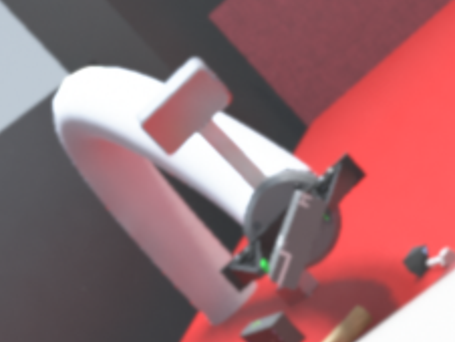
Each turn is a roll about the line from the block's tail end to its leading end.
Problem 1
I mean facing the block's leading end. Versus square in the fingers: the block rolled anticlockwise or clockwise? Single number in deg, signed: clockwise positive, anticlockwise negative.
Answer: -27
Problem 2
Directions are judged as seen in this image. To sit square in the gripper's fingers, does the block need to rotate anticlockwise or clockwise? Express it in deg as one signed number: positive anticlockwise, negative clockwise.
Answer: -27
